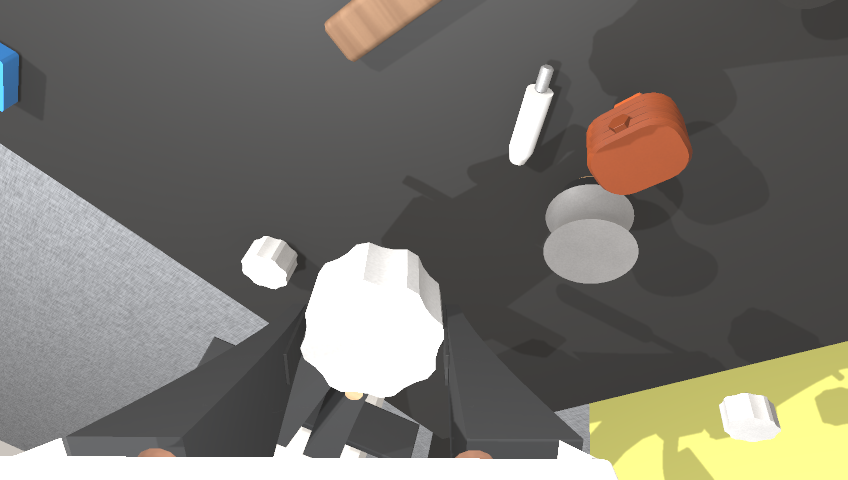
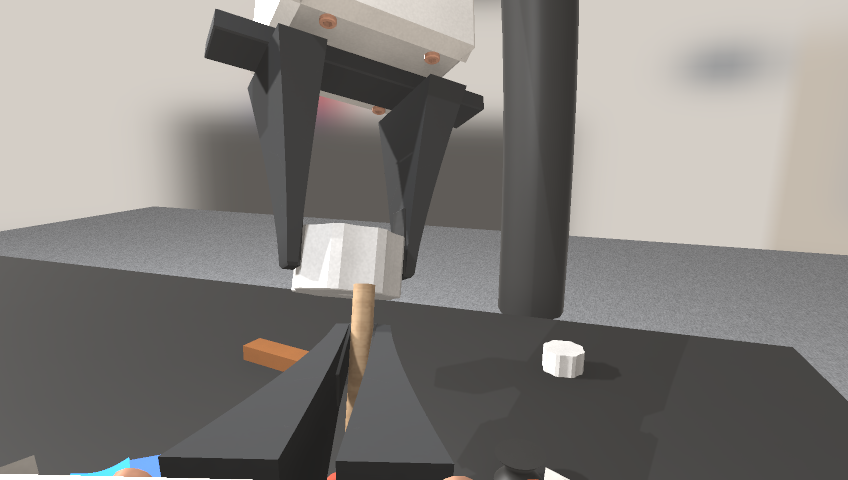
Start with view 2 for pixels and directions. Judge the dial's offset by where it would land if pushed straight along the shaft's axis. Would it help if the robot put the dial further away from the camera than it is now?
No
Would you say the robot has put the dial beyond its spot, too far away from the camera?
Yes
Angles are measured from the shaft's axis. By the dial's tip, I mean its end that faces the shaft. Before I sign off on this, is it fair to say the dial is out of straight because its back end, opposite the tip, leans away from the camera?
No
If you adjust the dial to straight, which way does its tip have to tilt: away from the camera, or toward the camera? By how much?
Toward the camera, 2 degrees
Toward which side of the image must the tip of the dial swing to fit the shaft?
Right
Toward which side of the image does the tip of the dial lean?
Left
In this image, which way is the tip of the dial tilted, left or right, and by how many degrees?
Left, 2 degrees
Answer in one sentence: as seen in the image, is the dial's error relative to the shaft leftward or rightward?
Its error is leftward.
